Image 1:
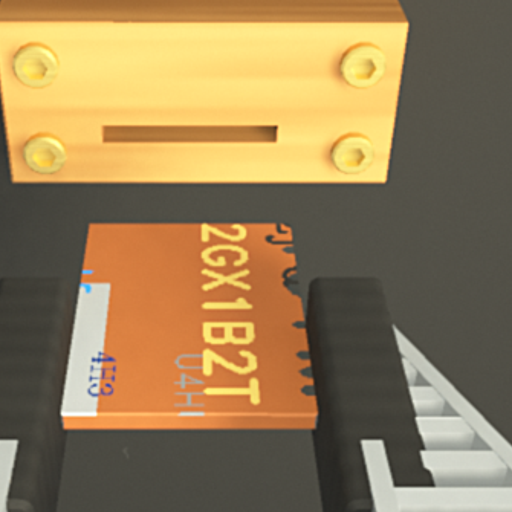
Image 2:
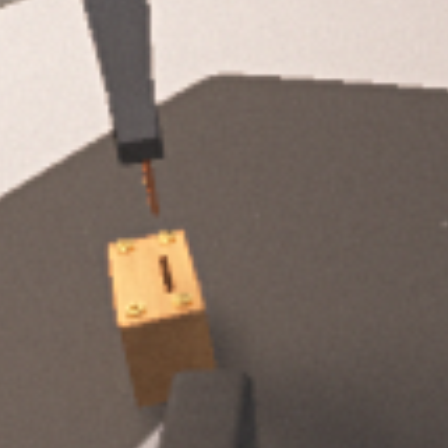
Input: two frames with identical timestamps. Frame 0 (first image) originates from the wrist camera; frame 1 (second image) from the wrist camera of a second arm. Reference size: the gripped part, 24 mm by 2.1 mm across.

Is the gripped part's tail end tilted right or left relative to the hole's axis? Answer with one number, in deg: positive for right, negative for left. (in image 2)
0
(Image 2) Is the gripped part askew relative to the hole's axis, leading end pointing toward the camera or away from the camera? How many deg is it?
0 degrees
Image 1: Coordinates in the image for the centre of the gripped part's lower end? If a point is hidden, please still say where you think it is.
x=189, y=230
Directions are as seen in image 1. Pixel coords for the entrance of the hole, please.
x=189, y=134
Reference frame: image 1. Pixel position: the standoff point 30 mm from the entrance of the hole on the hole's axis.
x=189, y=259
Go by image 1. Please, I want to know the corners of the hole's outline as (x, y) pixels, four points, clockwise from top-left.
x=101, y=125, x=278, y=125, x=276, y=143, x=102, y=143
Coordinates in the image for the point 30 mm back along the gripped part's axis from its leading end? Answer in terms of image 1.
x=189, y=407
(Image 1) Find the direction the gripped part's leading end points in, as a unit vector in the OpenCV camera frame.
[0.00, -0.60, 0.80]
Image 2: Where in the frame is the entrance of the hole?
x=166, y=273
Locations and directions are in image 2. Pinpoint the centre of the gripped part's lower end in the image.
x=152, y=199
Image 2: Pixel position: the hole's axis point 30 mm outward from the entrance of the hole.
x=149, y=180
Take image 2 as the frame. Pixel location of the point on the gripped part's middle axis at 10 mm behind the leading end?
x=147, y=167
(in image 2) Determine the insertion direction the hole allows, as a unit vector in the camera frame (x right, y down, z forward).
[0.07, 0.84, 0.54]
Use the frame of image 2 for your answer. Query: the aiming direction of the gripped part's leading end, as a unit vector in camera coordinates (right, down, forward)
[0.07, 0.83, 0.55]
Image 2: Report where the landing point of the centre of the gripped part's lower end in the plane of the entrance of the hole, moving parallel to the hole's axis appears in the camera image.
x=166, y=273
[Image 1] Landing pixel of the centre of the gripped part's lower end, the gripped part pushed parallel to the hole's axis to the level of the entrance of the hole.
x=189, y=134
